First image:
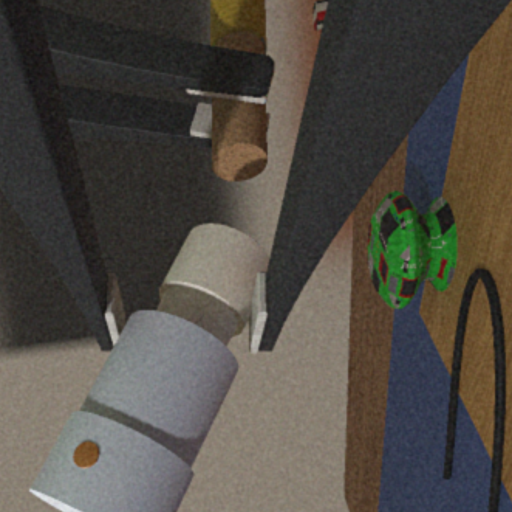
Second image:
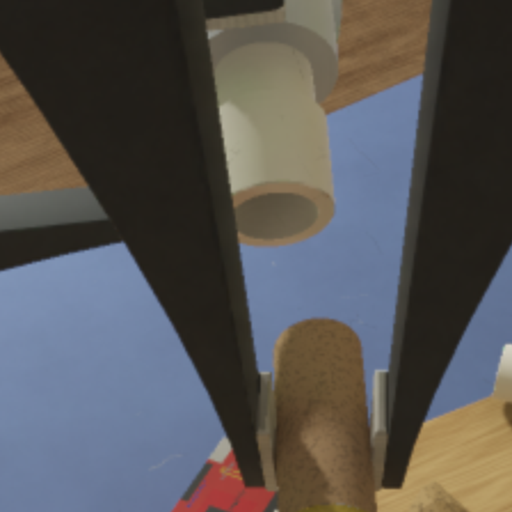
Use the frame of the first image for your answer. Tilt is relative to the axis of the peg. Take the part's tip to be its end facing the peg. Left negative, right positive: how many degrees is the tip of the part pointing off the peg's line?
24°

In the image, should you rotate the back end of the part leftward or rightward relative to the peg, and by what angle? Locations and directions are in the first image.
Rightward, 24°

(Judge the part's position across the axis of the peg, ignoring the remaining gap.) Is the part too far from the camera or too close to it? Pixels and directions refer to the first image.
Too close to the camera, by 7 mm.

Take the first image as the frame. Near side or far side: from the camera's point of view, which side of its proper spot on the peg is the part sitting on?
Near side

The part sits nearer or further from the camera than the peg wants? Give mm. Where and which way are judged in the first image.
Nearer, 7 mm.

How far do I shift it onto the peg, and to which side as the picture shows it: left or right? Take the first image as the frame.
3 mm to the right

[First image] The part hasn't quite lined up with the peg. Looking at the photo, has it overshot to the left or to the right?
It has overshot to the left.
